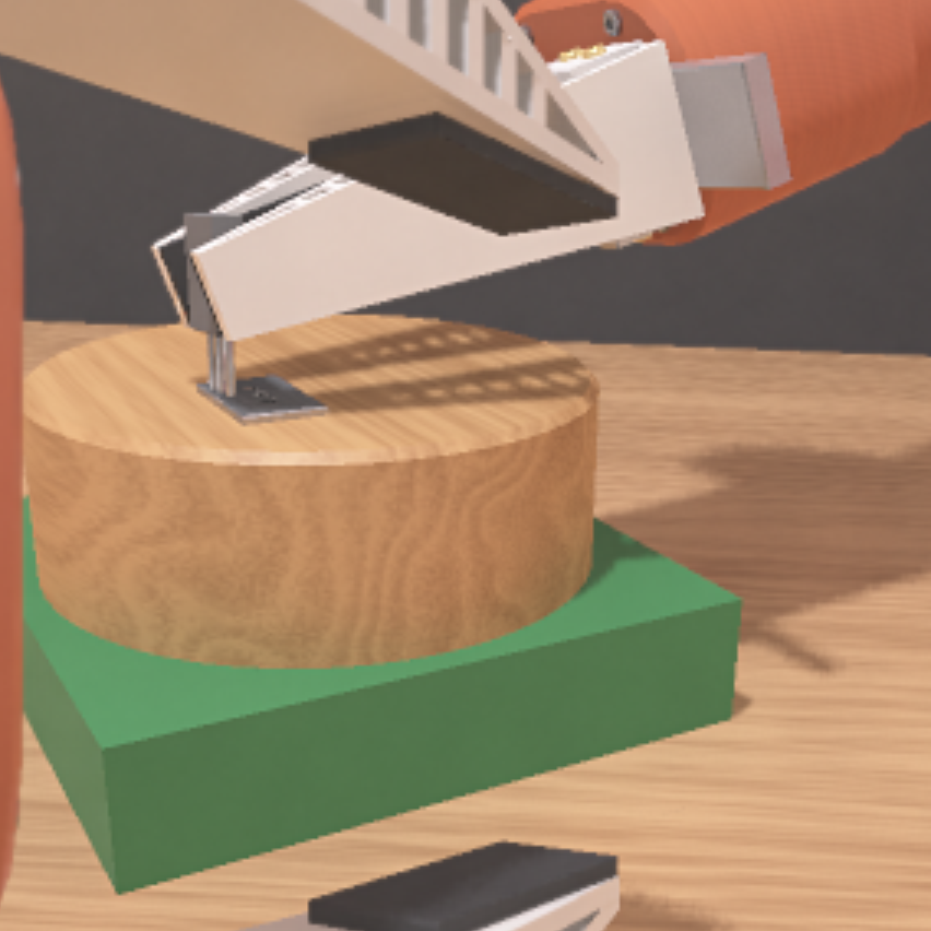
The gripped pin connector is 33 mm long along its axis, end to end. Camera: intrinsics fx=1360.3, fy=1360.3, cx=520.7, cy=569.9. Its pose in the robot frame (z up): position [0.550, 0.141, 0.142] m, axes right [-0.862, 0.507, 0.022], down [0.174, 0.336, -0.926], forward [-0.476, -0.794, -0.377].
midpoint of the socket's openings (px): (260, 394)
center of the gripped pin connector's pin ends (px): (222, 391)
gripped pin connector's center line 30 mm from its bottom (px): (213, 231)
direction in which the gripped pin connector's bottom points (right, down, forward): [0.00, 0.96, 0.28]
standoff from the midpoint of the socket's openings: 1.4 mm
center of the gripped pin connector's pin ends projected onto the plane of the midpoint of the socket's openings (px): (223, 398)
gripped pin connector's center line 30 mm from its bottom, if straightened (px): (212, 233)
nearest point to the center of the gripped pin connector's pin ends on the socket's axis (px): (260, 387)
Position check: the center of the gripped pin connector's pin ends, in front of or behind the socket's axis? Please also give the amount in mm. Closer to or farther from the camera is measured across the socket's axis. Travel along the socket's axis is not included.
Can't tell exactly from this view: somewhere between 8.0 mm in front and 3.0 mm behind. A closer look or another angle would help.
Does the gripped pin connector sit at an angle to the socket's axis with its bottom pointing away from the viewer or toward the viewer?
toward
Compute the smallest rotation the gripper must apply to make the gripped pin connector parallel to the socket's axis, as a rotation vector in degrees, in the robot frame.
[-6, 2, 0]
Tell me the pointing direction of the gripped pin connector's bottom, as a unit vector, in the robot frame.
[0.04, 0.10, -0.99]
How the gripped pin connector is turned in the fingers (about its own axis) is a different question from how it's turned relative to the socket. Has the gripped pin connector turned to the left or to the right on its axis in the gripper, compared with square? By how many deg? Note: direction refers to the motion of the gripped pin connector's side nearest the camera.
0.0°
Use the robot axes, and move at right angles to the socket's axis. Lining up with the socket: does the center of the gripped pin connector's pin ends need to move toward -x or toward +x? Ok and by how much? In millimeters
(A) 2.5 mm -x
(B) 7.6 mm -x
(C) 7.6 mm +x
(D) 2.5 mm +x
B
